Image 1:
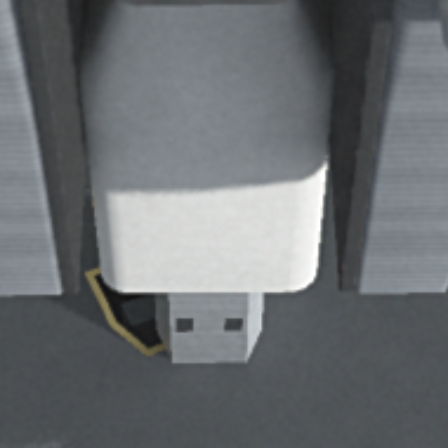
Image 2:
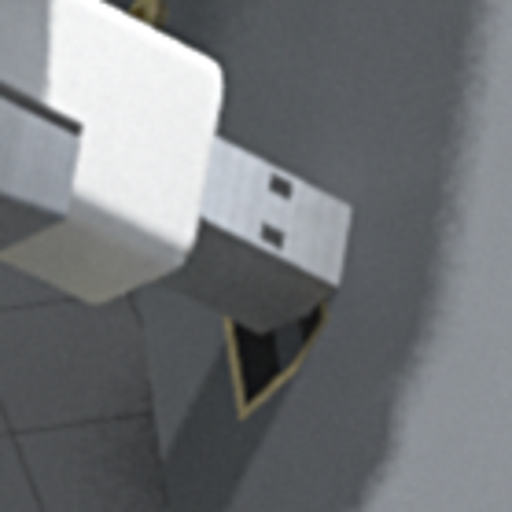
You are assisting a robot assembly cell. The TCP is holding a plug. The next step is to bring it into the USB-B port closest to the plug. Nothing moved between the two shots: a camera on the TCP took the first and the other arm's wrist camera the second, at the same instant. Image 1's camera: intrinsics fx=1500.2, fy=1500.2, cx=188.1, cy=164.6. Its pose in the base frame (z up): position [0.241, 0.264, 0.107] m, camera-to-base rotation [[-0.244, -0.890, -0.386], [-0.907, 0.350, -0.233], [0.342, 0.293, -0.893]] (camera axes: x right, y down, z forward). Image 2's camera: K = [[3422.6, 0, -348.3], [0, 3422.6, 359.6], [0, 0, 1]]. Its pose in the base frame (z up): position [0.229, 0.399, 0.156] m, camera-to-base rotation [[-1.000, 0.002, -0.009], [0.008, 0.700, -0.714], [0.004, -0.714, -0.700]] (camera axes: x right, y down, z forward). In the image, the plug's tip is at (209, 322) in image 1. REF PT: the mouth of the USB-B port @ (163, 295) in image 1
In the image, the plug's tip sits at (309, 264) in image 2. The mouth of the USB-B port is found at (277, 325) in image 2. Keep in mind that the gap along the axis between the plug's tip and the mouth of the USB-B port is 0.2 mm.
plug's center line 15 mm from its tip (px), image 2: (121, 168)
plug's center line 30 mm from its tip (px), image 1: (206, 66)
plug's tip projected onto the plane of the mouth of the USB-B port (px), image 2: (311, 265)

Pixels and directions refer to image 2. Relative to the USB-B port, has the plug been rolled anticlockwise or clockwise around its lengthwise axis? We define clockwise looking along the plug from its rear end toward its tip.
clockwise

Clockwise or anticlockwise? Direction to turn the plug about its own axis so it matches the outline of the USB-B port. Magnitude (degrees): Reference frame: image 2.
anticlockwise, 24.5 degrees
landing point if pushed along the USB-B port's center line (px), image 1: (209, 323)

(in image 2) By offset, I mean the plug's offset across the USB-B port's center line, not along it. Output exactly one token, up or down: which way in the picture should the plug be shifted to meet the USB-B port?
down
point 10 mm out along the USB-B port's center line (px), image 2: (152, 262)

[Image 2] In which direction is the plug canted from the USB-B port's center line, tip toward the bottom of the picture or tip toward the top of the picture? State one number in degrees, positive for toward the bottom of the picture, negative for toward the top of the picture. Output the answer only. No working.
0.0
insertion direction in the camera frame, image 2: [0.84, 0.39, 0.37]
